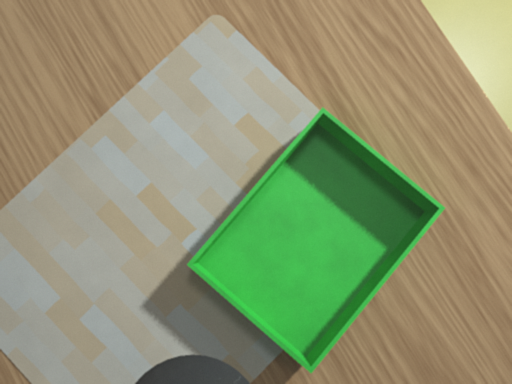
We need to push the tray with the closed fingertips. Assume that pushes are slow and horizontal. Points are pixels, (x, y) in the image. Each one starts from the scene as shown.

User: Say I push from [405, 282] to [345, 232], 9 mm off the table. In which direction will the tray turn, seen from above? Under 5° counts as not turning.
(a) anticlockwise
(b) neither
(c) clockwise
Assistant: a

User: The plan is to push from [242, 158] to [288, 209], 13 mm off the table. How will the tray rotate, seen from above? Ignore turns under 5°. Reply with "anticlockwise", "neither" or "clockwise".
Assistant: neither

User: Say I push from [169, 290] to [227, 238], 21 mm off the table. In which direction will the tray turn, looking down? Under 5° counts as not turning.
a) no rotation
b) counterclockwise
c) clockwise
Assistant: c

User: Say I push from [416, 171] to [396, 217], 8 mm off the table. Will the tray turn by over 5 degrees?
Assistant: Yes

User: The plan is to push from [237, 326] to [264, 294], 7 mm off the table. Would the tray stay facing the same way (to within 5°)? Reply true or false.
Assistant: true

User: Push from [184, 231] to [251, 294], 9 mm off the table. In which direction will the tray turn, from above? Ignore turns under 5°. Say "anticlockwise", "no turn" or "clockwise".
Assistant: anticlockwise

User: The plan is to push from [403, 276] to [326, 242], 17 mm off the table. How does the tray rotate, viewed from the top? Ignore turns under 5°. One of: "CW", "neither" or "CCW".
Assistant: neither

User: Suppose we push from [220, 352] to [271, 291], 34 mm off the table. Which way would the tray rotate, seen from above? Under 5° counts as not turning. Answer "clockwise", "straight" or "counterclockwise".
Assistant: straight
